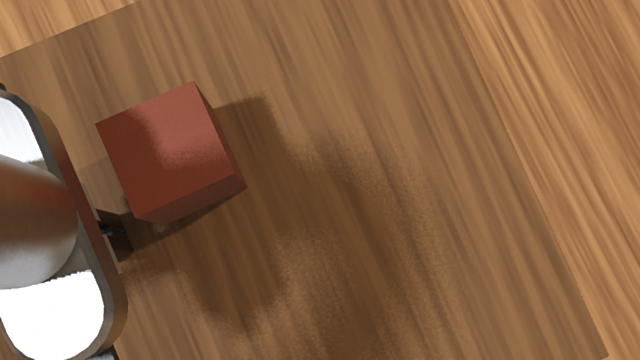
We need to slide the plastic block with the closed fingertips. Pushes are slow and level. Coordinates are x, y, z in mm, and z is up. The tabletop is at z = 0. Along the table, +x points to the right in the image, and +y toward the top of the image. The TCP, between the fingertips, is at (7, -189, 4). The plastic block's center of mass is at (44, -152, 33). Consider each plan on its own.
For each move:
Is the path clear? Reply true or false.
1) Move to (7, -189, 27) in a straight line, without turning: true
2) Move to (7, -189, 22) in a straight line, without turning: true
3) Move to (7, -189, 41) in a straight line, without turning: true
